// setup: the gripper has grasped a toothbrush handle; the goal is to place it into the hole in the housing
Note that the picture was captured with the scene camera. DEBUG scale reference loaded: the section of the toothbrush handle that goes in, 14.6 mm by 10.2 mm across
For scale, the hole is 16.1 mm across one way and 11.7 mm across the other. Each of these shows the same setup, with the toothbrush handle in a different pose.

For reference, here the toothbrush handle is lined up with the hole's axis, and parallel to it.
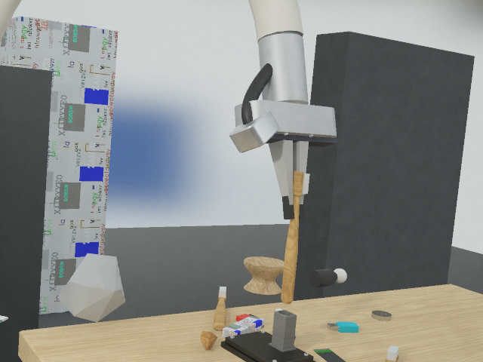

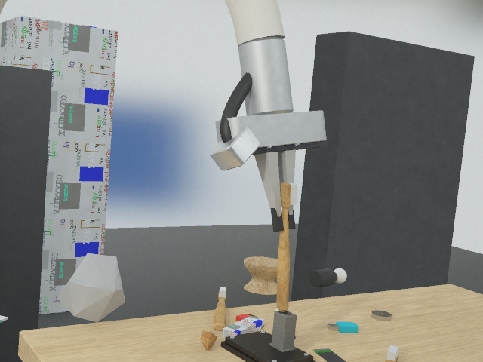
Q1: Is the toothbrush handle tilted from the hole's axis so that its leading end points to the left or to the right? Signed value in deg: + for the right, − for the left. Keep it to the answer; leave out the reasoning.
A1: 4

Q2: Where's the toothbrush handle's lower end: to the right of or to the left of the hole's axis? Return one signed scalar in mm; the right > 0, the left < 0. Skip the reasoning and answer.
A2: -3.7
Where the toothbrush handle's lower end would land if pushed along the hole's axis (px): (282, 311)
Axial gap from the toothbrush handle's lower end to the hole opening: 1.0 mm

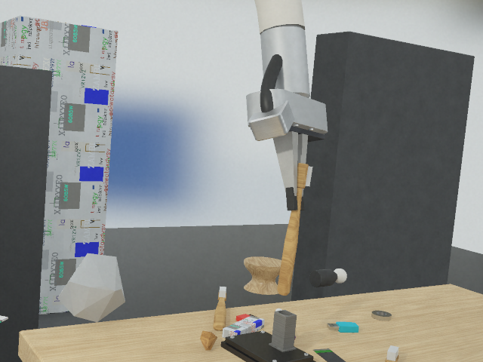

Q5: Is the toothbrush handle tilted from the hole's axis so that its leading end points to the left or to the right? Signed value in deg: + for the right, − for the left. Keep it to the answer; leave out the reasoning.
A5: -3

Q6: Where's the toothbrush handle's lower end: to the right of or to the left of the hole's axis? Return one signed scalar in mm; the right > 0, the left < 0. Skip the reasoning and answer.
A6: -4.8
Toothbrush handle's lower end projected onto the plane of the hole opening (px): (281, 312)
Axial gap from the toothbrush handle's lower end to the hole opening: 19.3 mm

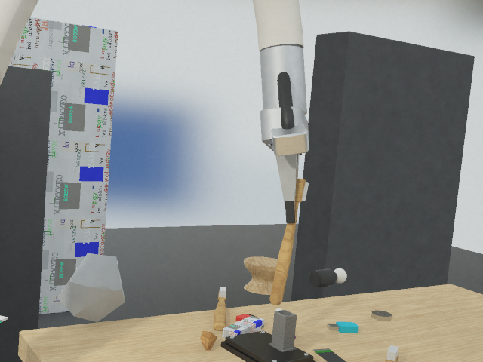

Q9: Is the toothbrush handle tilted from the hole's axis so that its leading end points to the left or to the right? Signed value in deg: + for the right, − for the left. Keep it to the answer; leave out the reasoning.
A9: -6

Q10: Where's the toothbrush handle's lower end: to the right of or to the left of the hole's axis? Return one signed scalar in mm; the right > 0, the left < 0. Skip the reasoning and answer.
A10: -12.1
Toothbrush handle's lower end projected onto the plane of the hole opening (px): (274, 306)
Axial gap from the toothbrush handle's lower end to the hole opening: 2.0 mm

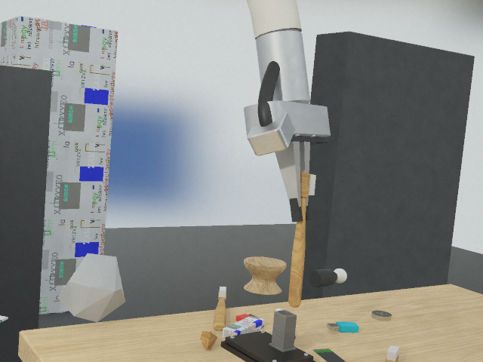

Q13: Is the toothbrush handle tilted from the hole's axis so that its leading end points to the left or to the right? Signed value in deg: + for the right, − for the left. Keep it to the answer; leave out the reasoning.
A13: 1

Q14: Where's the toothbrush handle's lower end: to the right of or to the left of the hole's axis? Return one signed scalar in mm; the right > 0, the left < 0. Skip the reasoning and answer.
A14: 8.2
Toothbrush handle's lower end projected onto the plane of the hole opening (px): (293, 316)
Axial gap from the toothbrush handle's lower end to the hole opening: 10.8 mm

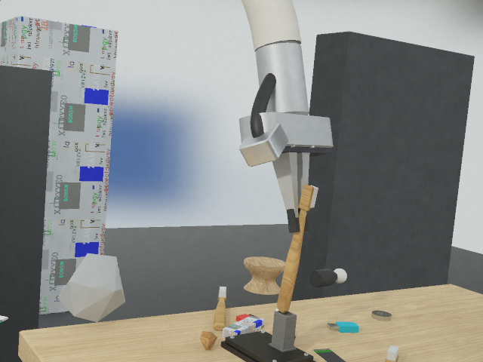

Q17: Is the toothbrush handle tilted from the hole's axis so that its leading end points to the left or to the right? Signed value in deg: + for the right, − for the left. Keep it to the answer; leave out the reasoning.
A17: -6

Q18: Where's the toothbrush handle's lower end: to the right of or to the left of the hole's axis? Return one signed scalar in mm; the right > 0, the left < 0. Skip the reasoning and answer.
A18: -3.8
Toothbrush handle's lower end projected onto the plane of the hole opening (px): (282, 311)
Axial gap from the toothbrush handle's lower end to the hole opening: 0.9 mm

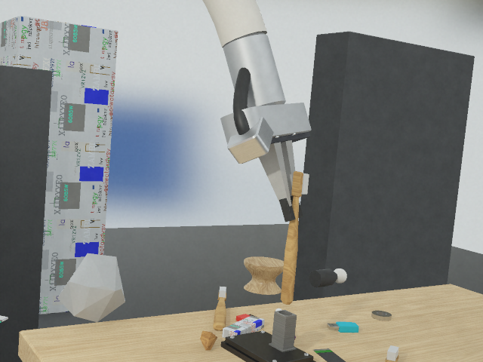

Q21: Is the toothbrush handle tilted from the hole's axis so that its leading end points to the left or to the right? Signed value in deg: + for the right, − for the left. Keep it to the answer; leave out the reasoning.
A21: 0

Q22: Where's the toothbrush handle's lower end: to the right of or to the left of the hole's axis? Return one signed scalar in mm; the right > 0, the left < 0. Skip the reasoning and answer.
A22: -0.1
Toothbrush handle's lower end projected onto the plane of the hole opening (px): (285, 313)
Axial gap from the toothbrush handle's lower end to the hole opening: 10.5 mm

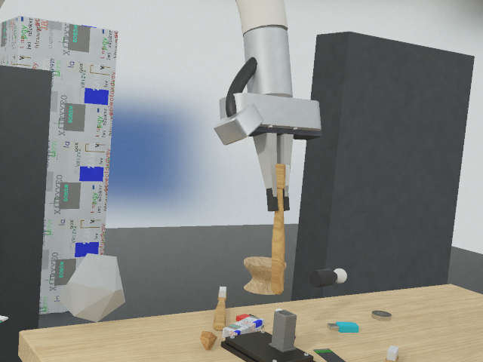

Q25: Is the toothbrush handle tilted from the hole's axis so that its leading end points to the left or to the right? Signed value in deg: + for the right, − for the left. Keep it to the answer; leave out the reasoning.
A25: 4

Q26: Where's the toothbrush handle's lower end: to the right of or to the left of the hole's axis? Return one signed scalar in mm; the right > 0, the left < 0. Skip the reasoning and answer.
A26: -10.9
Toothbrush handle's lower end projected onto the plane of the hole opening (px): (275, 308)
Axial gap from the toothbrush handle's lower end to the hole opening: 17.1 mm
